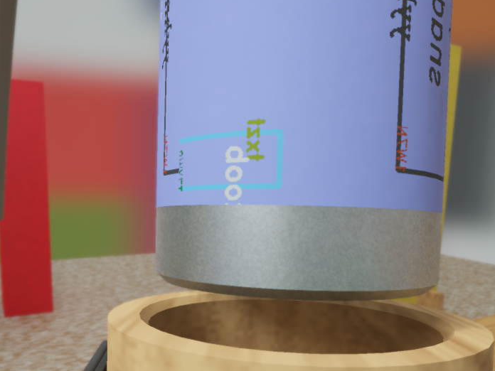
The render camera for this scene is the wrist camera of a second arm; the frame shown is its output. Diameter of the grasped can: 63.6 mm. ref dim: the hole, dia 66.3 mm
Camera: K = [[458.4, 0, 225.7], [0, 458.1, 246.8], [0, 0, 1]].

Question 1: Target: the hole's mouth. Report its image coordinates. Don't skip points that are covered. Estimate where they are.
x=289, y=313

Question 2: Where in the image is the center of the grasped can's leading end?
x=290, y=280

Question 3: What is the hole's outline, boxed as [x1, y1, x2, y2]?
[149, 293, 443, 350]

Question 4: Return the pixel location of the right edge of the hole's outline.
x=436, y=320

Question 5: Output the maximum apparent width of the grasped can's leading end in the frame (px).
264 px

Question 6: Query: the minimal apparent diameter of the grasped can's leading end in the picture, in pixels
30 px

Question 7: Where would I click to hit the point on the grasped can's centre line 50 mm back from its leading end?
x=297, y=66

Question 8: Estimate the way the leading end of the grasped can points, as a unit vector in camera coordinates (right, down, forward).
[-0.03, 1.00, 0.04]

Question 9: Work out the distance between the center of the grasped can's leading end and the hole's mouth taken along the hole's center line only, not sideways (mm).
7.8 mm

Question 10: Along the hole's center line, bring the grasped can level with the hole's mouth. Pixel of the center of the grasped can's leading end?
x=289, y=313

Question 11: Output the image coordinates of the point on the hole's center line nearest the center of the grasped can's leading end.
x=290, y=280

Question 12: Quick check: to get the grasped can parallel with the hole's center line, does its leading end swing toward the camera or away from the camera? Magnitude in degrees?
0°

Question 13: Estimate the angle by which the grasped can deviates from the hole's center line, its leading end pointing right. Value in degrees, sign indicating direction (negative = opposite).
0

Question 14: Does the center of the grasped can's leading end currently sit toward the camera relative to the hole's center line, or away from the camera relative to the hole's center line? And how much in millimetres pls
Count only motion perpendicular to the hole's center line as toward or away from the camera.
0.0 mm
